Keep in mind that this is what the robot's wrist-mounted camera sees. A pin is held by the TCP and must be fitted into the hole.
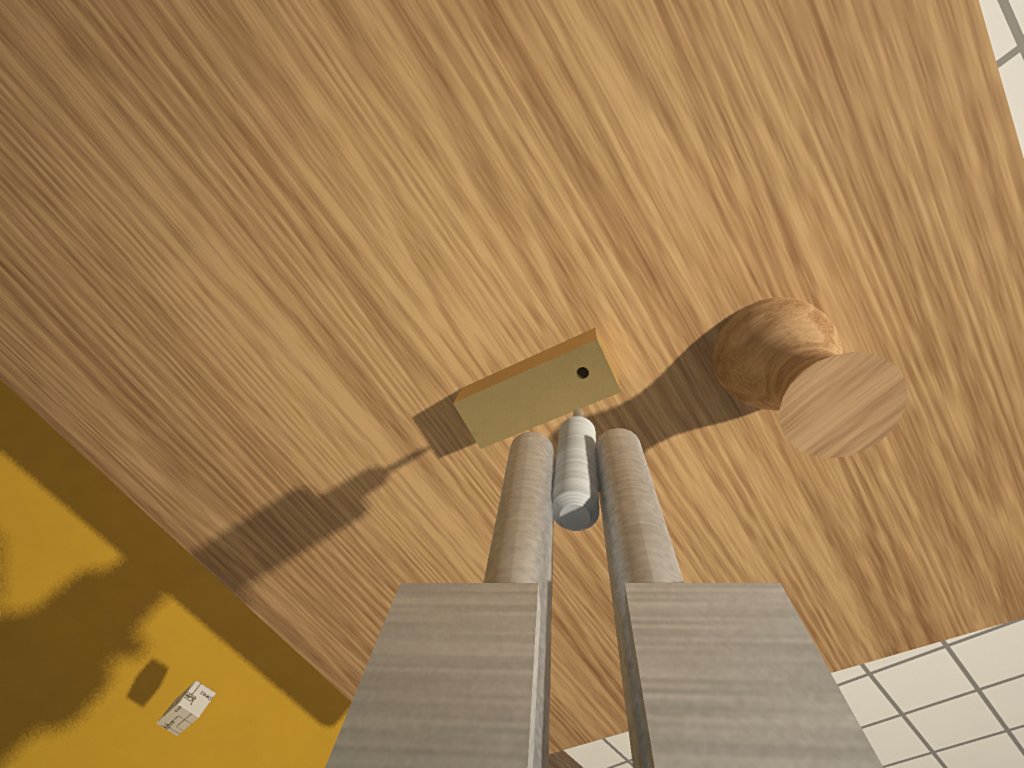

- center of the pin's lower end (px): [578, 407]
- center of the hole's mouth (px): [582, 373]
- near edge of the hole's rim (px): [582, 367]
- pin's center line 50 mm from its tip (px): [575, 496]
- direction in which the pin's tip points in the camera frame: [0.14, -0.37, 0.92]
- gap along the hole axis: 27.9 mm
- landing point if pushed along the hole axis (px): [576, 376]

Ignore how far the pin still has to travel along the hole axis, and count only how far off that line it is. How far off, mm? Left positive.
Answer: 2.2 mm

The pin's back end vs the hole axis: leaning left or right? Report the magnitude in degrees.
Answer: left, 1°

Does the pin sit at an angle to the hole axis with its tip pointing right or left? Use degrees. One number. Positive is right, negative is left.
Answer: 1

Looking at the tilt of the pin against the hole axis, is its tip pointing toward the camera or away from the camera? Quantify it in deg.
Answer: away, 1°

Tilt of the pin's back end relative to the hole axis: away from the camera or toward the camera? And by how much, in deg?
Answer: toward, 1°
